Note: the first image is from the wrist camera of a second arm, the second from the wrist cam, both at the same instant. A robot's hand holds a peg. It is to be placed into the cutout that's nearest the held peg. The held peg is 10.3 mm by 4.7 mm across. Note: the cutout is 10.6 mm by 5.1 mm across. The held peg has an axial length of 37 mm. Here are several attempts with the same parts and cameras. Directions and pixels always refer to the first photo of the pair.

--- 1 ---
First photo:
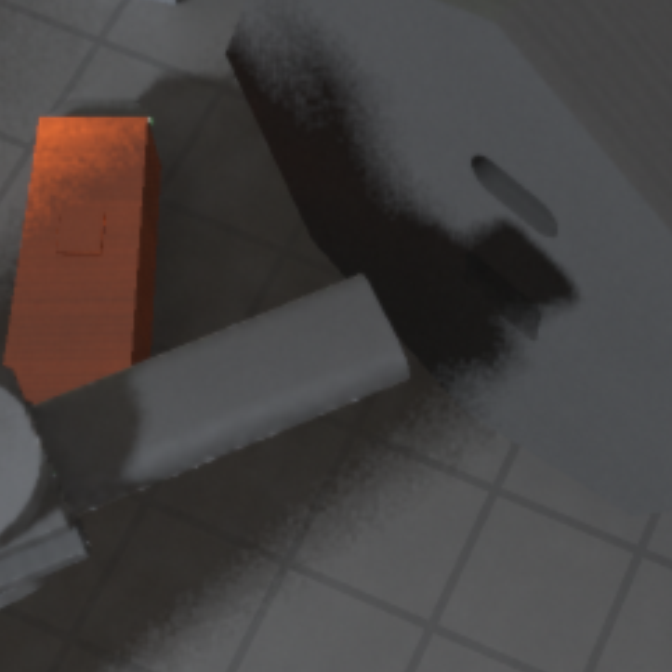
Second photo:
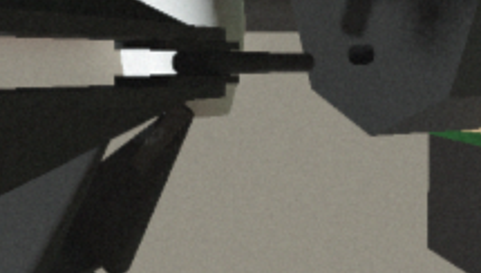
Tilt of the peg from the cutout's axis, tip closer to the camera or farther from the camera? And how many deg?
Closer, 8 degrees
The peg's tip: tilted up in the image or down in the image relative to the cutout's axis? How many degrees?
Down, 20 degrees

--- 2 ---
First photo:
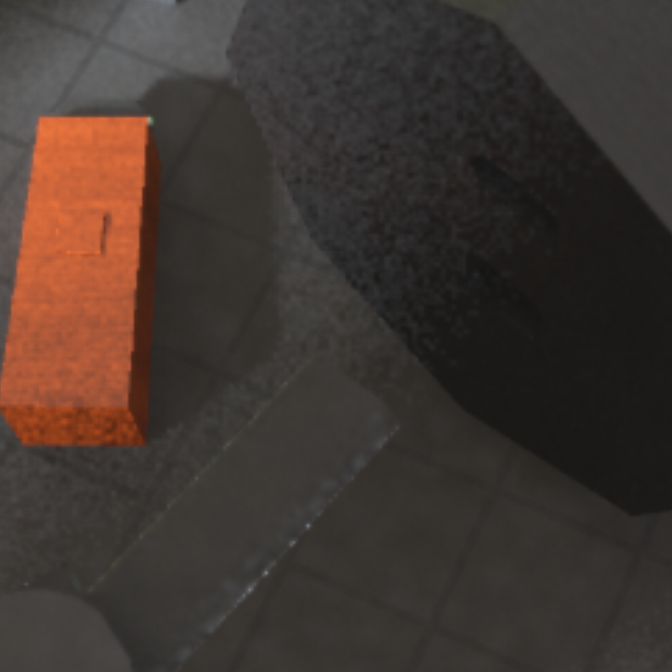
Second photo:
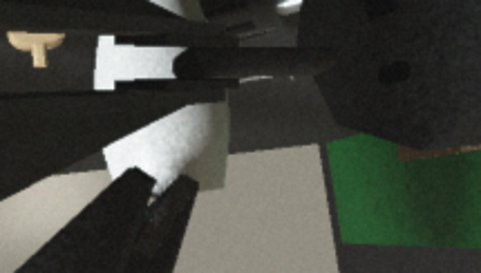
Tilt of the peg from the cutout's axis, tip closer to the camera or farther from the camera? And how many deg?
Farther, 2 degrees
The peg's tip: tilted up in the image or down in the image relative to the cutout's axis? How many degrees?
Up, 4 degrees
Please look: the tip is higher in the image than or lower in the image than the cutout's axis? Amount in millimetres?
Lower, 3 mm

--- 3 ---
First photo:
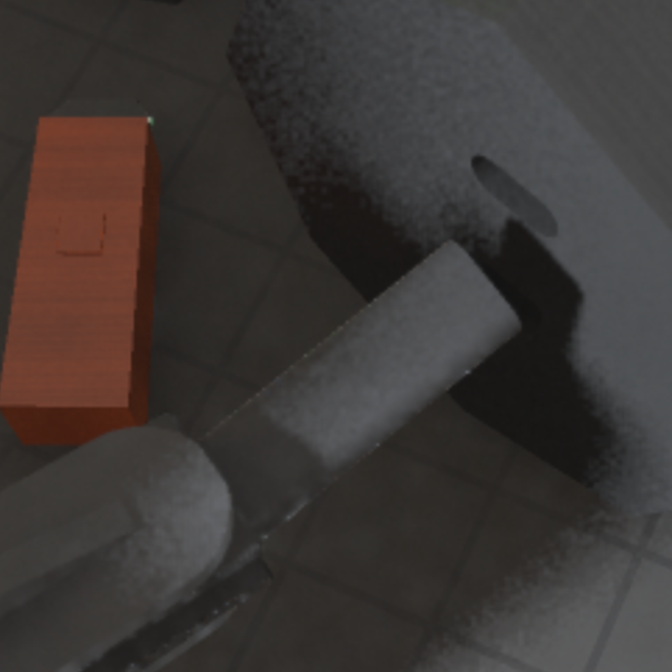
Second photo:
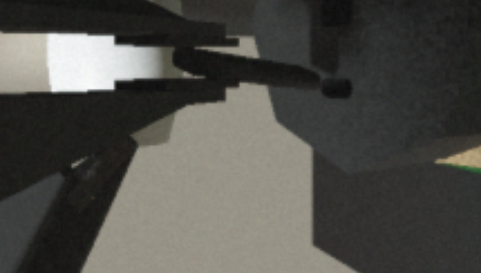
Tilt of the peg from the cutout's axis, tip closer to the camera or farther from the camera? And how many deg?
Closer, 8 degrees
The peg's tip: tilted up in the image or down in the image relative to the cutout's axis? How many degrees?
Down, 4 degrees
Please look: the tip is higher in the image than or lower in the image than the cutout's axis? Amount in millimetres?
Lower, 4 mm
